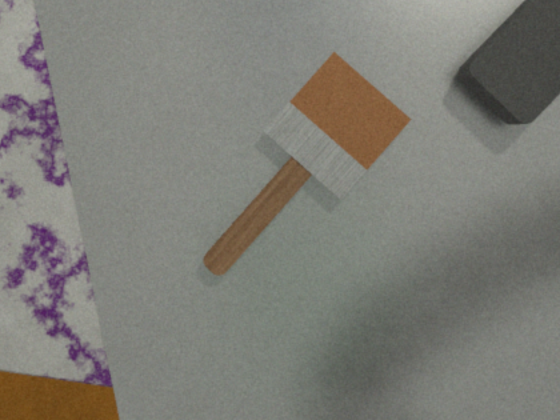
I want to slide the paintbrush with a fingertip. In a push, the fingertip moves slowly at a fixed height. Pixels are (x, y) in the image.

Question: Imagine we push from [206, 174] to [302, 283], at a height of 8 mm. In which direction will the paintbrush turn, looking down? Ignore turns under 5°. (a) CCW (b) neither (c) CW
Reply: a
